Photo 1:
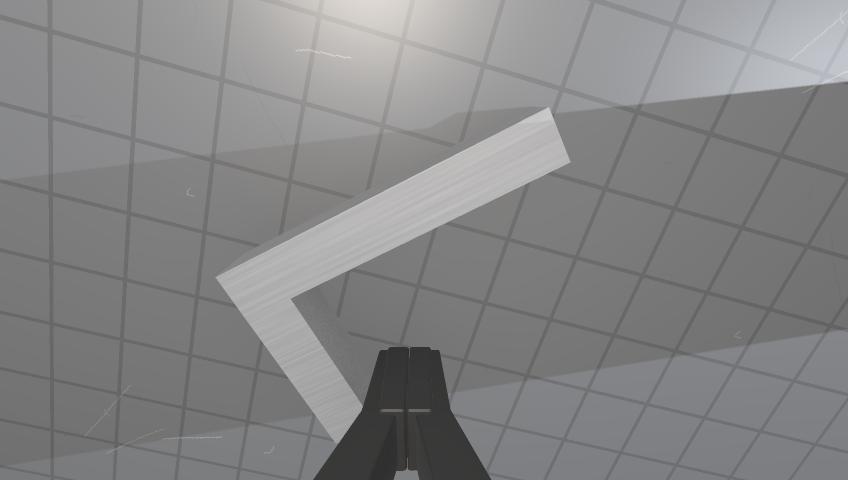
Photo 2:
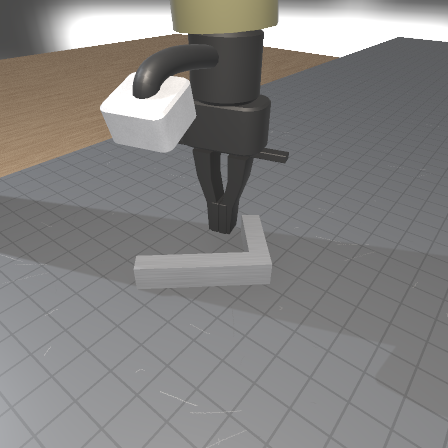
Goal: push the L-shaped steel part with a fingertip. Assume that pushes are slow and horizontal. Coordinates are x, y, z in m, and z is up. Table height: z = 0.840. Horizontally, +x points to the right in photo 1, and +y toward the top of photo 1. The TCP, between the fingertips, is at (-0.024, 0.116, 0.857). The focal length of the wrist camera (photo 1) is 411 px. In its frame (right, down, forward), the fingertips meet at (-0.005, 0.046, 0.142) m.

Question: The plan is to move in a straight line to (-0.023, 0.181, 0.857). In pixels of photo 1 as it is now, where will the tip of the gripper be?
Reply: (410, 184)

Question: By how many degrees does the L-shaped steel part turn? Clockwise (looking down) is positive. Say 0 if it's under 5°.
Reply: -10
